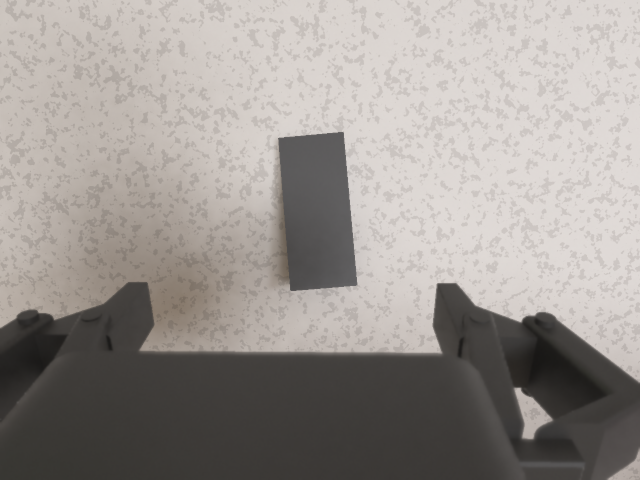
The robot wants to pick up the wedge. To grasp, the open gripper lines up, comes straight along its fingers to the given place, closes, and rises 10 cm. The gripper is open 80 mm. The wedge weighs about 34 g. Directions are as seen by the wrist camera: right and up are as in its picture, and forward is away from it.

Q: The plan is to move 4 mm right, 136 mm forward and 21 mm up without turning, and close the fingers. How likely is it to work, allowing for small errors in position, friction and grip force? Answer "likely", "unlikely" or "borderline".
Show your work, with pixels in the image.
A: Open fingertips: (241, 234) and (384, 235)
Their height above the table: 8 mm
Way in: clear.
The fingers overlap it by 12 mm from their tips.
Width at the pads: 36 mm
Once gripped, the pads press on it head-on.
Weight: about 34 g
Center of mass: (319, 228)
The pads can hold that.
Answer: likely
